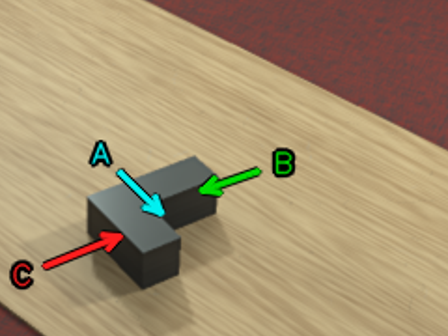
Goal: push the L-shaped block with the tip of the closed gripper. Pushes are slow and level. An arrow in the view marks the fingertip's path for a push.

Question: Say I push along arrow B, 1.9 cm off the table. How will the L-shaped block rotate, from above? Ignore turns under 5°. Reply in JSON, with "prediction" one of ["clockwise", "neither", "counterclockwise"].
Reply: {"prediction": "neither"}
